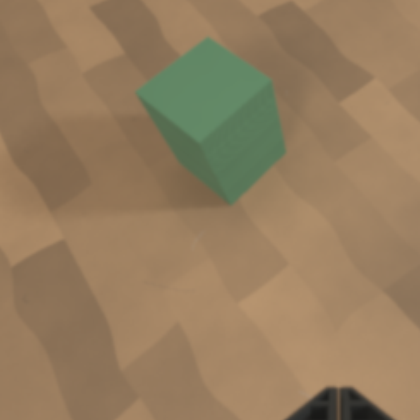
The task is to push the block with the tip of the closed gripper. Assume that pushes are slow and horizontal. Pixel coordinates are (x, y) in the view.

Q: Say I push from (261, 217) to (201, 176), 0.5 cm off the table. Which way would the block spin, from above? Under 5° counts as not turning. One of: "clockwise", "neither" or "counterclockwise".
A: clockwise
